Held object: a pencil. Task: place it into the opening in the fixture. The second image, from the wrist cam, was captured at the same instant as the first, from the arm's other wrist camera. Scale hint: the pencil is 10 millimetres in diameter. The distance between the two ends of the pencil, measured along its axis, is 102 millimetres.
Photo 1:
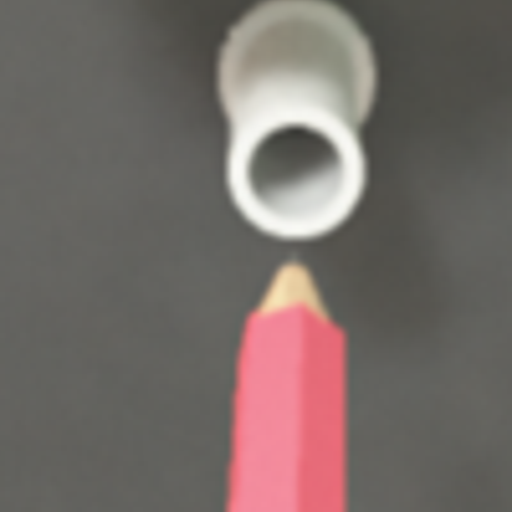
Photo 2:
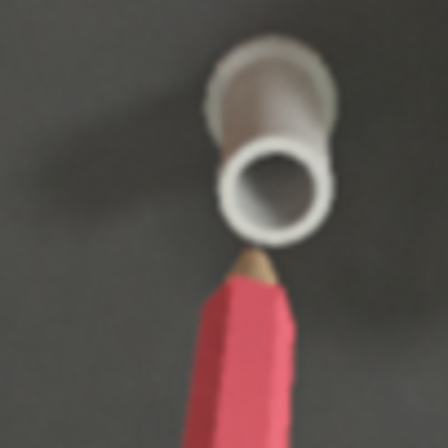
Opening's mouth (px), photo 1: [295, 172]
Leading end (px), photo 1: [294, 259]
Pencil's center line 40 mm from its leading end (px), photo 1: [287, 487]
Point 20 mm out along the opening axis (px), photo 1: [295, 254]
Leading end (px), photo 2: [254, 245]
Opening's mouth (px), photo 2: [275, 191]
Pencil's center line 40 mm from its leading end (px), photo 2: [237, 424]
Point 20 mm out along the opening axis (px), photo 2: [279, 265]
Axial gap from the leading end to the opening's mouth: 15.0 mm
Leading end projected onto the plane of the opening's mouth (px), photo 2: [253, 190]
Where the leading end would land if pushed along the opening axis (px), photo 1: [295, 198]
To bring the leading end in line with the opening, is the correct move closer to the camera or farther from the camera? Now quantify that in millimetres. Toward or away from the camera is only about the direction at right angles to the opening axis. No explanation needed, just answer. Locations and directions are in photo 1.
Closer, 2.8 mm
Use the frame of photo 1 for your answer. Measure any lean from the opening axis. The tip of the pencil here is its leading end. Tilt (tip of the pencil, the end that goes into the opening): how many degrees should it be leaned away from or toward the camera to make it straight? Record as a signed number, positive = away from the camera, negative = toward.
3°
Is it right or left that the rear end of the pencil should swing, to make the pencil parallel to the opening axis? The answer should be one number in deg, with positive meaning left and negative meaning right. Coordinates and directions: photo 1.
-1
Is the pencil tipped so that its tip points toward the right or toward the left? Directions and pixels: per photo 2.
Its tip points toward the right.
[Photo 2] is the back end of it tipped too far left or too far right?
left
